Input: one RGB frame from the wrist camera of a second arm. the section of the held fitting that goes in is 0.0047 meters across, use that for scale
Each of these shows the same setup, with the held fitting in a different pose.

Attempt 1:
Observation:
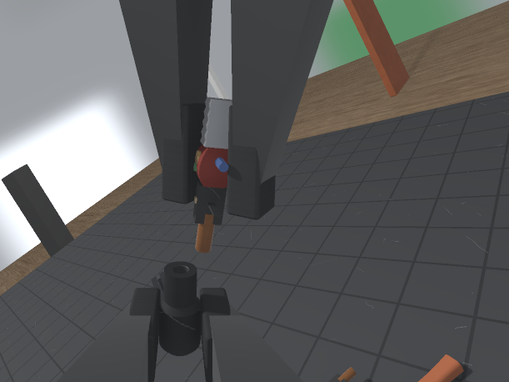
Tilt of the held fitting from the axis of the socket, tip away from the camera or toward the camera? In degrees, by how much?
away, 4 deg
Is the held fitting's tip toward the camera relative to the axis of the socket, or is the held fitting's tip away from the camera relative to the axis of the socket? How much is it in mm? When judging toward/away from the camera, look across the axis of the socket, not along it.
toward, 8.3 mm
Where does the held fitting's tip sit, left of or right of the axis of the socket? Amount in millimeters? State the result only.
right, 6.8 mm

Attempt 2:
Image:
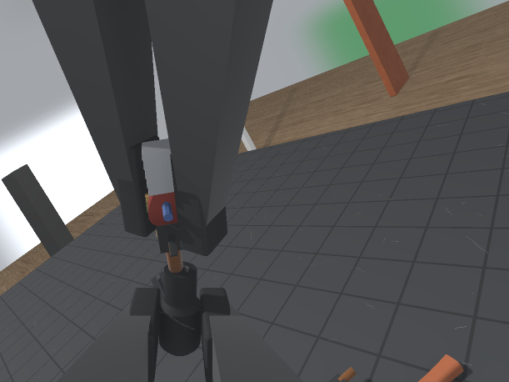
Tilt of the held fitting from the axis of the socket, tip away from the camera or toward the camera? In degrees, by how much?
away, 20 deg
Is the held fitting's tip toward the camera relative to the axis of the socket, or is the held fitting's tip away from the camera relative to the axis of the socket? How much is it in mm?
toward, 0.5 mm
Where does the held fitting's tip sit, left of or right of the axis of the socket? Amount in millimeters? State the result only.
left, 1.5 mm

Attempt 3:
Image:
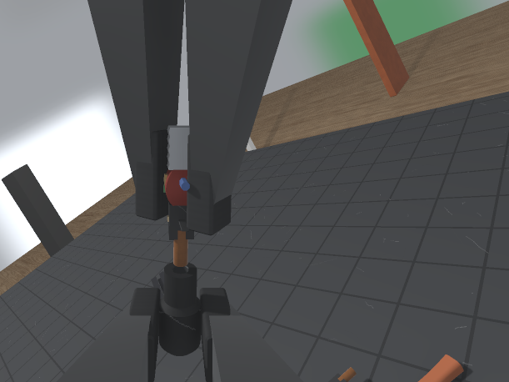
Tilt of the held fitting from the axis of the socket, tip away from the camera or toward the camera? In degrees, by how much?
0 deg
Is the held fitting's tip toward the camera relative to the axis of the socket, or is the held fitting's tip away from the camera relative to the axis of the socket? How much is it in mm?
0.0 mm
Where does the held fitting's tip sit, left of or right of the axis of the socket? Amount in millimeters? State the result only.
0.0 mm

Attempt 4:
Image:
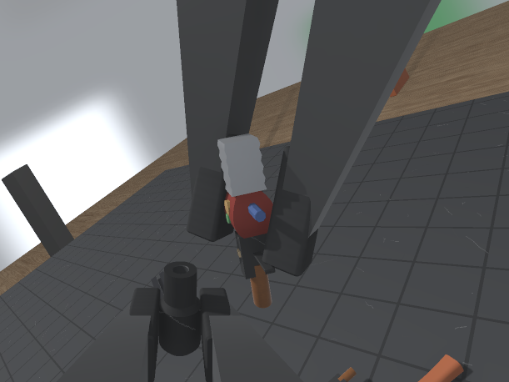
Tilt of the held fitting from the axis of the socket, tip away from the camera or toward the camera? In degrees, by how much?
away, 4 deg
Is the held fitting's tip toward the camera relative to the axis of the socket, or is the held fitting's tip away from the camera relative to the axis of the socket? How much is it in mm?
toward, 17.6 mm
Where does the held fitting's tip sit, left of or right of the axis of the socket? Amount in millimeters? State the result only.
right, 23.8 mm

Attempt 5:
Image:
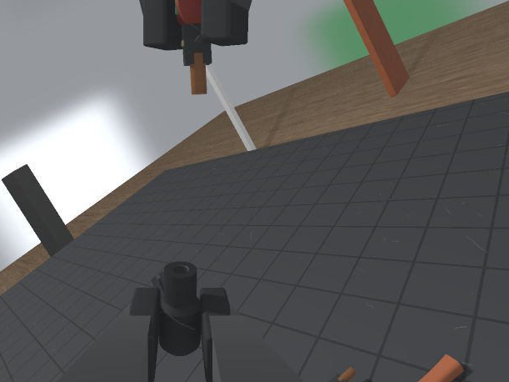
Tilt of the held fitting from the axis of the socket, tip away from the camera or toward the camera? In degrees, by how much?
toward, 2 deg
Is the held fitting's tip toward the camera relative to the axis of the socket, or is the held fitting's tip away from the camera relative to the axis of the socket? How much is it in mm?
toward, 3.5 mm
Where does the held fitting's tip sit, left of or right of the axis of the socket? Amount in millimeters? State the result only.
right, 5.1 mm

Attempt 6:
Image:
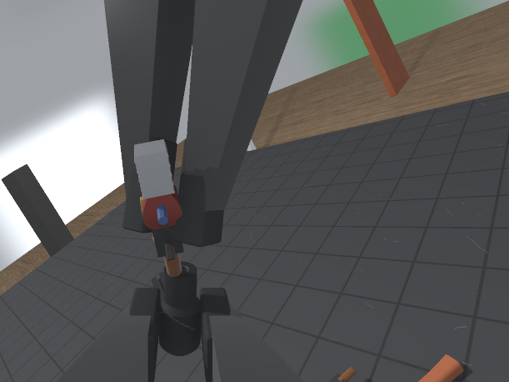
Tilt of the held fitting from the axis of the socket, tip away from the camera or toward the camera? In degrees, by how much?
away, 20 deg
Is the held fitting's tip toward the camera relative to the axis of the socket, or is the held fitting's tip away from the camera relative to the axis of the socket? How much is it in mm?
toward, 2.9 mm
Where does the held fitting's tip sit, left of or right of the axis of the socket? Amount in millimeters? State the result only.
left, 1.9 mm

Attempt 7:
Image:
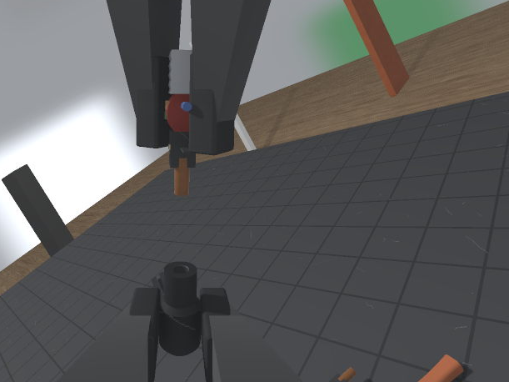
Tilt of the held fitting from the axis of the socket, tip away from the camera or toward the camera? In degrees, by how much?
0 deg
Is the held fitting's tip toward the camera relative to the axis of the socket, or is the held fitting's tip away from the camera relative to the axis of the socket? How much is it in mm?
away, 0.1 mm
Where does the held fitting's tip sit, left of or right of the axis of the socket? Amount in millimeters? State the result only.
right, 0.1 mm
